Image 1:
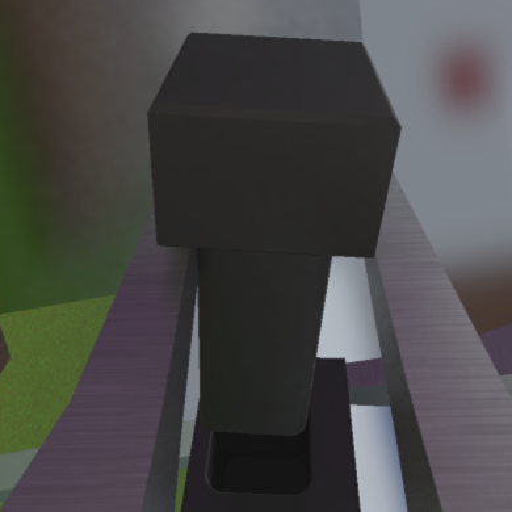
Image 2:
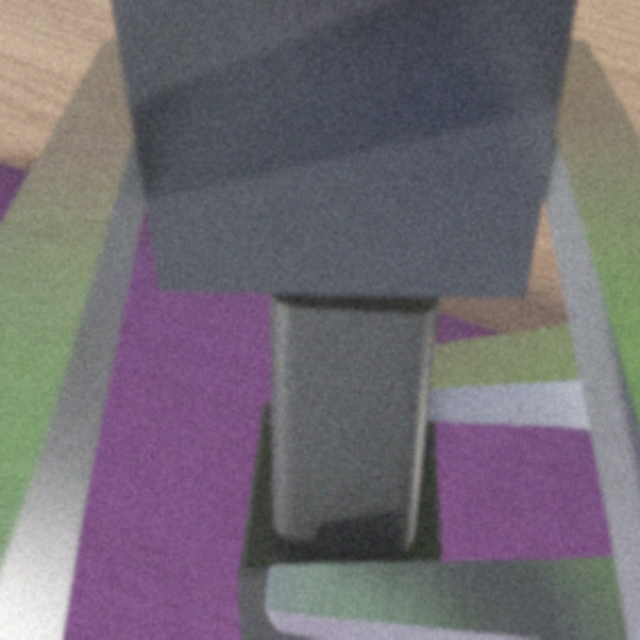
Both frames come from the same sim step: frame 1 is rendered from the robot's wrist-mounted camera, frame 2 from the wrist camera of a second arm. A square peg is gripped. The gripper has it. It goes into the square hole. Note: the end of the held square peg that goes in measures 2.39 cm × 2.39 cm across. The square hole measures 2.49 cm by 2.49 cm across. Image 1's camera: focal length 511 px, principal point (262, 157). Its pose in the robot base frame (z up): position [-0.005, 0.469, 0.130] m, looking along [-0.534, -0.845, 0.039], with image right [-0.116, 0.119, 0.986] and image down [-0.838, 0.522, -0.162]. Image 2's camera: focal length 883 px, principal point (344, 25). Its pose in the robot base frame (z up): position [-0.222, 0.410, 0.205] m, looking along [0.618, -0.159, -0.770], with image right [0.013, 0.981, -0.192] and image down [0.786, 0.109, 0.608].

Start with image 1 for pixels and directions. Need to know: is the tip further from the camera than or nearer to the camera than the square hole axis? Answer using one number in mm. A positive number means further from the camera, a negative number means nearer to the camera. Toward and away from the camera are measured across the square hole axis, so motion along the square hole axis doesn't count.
2.3
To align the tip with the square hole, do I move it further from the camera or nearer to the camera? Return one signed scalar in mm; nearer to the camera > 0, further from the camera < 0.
2.3
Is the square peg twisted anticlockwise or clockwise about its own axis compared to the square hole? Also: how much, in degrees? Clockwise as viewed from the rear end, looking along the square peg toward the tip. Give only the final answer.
1° anticlockwise
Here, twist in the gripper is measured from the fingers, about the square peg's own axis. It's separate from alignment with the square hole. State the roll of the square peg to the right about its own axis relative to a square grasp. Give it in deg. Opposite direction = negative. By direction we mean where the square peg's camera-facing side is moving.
-1
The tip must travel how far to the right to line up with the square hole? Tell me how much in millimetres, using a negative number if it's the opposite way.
0.3
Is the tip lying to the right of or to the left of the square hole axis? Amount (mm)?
0.3 mm left
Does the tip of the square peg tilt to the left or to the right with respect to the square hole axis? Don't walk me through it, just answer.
Left
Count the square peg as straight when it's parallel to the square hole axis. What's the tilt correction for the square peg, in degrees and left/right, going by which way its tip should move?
5° right
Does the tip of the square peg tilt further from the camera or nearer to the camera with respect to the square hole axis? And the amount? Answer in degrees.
1° nearer
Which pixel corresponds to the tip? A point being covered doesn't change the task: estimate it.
(254, 384)
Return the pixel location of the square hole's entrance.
(260, 439)
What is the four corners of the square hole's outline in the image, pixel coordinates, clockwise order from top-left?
(217, 392), (308, 394), (311, 494), (204, 490)
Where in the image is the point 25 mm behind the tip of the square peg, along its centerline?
(259, 310)
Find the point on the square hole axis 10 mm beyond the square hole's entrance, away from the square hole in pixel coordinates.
(258, 416)
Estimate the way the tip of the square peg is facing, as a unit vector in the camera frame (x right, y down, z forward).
[-0.05, 0.86, 0.51]
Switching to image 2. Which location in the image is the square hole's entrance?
(375, 154)
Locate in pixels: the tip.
(357, 249)
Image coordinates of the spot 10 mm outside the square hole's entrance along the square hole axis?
(373, 207)
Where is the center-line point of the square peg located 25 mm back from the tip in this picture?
(351, 366)
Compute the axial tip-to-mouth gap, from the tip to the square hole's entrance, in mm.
19.2
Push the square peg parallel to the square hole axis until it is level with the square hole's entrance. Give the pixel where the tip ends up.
(358, 151)
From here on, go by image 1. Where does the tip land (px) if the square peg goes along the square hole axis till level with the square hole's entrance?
(258, 430)
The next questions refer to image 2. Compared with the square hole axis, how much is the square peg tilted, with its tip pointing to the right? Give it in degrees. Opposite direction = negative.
1
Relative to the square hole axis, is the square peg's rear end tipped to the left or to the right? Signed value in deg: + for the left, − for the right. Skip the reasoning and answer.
1
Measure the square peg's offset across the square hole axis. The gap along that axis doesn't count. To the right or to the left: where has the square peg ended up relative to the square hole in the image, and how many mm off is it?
To the left, 2.3 mm
